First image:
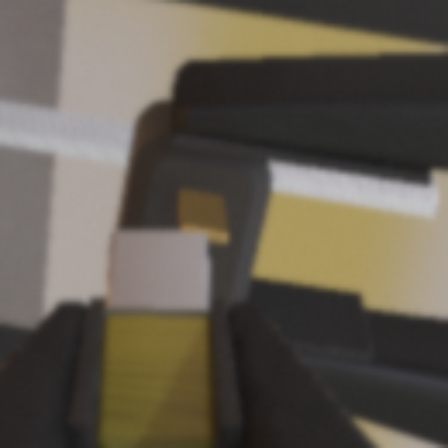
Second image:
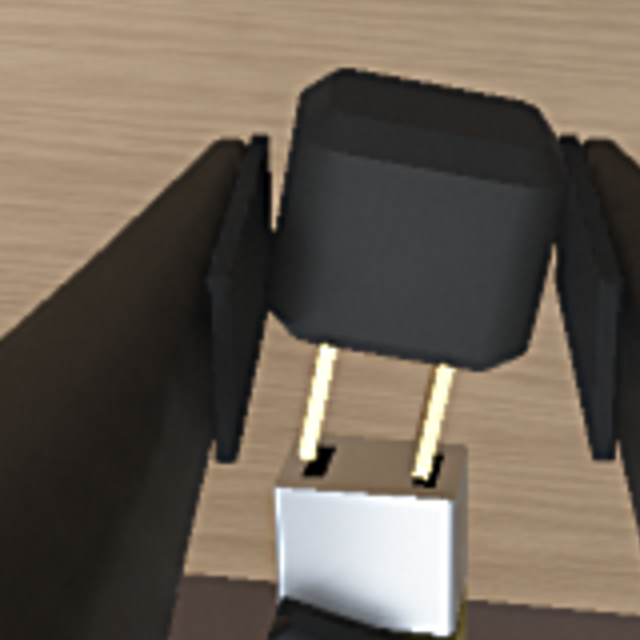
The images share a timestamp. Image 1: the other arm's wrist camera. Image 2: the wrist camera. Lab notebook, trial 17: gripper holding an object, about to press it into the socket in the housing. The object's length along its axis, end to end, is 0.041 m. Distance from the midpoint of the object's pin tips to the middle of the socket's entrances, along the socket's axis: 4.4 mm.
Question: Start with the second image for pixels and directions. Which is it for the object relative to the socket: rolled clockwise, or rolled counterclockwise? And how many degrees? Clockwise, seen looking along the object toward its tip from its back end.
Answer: counterclockwise, 10°
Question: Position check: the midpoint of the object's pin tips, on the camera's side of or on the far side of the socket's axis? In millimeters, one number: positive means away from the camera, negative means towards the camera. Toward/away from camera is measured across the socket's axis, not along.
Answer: -5.1
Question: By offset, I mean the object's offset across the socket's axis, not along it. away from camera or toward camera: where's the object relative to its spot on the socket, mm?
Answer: toward camera, 5.1 mm
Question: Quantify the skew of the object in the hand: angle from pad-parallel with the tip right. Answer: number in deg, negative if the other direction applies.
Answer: -11
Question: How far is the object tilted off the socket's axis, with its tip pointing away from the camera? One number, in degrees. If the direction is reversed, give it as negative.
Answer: 2
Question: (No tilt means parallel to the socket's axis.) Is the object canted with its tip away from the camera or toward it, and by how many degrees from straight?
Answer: Tip away from the camera, 2°
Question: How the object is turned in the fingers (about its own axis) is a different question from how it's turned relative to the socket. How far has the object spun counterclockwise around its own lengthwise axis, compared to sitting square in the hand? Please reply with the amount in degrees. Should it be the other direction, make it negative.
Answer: 1
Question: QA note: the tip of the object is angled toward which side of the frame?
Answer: Left
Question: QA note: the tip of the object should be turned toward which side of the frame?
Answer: Right
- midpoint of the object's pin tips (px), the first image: (195, 278)
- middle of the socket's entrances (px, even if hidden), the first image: (157, 296)
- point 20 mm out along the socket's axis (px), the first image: (158, 219)
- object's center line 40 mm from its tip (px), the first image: (188, 185)
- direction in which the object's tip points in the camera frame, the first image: [0.01, 0.45, -0.89]
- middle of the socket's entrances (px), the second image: (373, 465)
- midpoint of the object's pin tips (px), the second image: (363, 454)
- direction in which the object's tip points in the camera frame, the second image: [-0.20, 0.92, 0.35]
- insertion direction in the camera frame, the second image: [0.00, 0.94, 0.34]
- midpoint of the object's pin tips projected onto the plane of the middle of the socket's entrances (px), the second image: (364, 489)
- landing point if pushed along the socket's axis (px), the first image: (195, 296)
